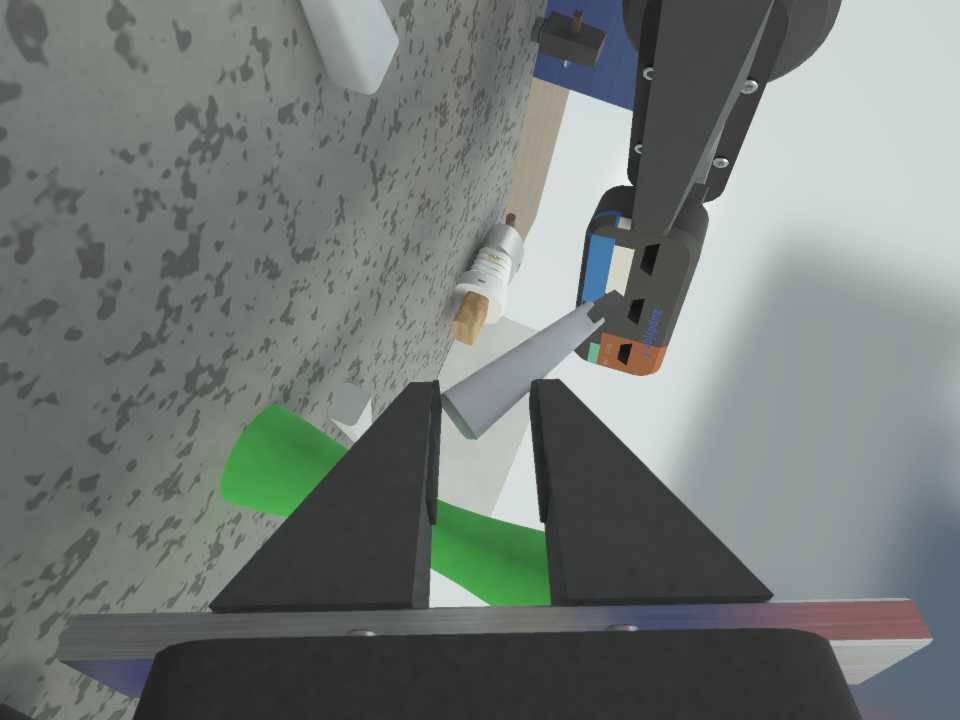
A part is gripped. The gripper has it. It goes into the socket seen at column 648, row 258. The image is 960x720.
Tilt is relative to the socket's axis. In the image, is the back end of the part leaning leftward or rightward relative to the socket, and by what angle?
Leftward, 28°

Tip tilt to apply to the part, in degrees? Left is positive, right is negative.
+28°

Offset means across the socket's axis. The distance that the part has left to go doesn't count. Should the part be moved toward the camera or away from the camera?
away from the camera

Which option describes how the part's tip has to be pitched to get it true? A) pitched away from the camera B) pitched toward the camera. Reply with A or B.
A

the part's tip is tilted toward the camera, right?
yes

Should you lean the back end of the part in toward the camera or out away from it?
toward

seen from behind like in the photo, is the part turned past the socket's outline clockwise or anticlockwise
clockwise

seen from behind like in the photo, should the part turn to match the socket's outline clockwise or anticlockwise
anticlockwise

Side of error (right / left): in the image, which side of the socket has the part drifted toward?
Left
